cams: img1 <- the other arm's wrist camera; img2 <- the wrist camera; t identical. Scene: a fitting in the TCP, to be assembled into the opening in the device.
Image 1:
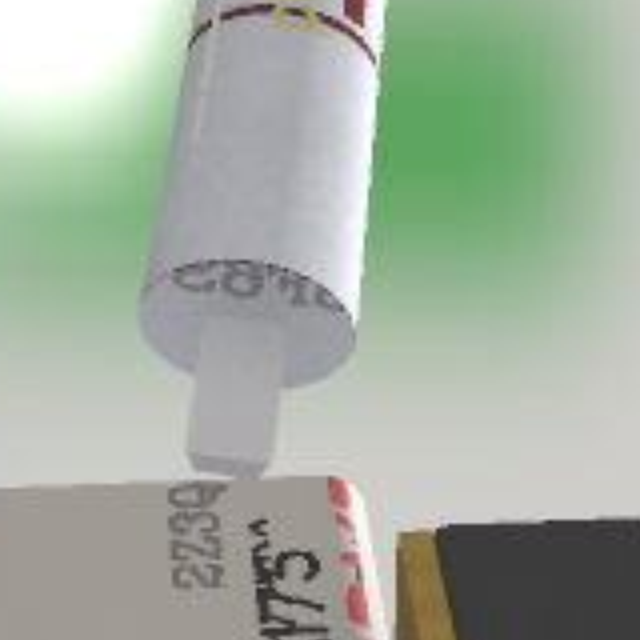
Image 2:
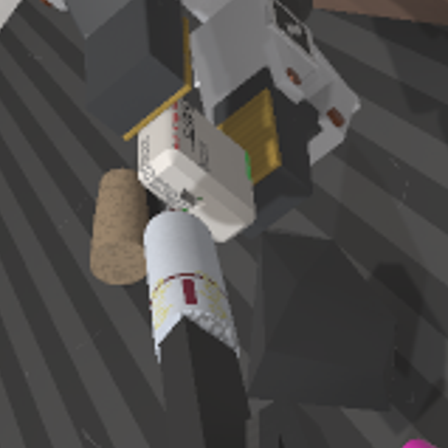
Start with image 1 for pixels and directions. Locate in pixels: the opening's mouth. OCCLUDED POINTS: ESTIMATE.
(159, 544)

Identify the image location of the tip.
(226, 467)

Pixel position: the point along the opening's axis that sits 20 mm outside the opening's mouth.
(148, 325)

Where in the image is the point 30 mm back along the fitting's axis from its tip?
(278, 90)

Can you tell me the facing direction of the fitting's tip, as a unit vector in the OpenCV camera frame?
[-0.11, 0.61, -0.78]

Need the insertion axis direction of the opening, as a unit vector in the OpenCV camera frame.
[0.05, 0.40, -0.92]

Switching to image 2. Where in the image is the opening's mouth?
(190, 199)

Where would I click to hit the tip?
(174, 215)

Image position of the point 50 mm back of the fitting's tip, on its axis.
(203, 383)

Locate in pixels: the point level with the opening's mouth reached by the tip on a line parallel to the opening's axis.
(174, 189)

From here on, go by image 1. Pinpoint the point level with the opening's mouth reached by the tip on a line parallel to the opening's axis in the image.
(234, 548)

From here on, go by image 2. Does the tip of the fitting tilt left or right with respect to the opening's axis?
left

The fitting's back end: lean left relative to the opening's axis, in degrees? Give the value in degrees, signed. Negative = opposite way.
-4

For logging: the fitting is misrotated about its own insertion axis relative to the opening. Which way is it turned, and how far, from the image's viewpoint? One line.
counterclockwise 6 degrees

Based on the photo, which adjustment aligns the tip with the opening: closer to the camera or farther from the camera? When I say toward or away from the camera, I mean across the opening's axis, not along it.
farther

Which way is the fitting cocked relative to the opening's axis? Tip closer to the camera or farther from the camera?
farther
